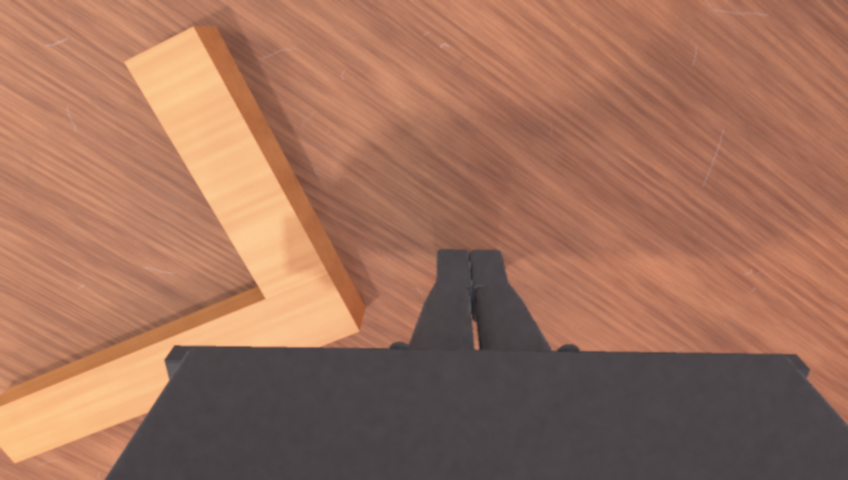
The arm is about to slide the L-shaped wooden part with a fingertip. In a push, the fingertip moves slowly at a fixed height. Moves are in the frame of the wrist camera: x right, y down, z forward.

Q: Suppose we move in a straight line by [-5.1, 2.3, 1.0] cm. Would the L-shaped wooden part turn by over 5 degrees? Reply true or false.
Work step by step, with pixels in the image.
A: The push goes from [468, 266] to [306, 336].
In the image, it goes mostly left.
The center of mass is at [193, 298].
The push's line passes below the center of mass.
Pushing left, below the center of mass, turns it clockwise.
Answer: true

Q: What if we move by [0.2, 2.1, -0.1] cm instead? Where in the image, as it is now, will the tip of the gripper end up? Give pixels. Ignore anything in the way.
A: [474, 338]

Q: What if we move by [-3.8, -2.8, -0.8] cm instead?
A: [338, 168]
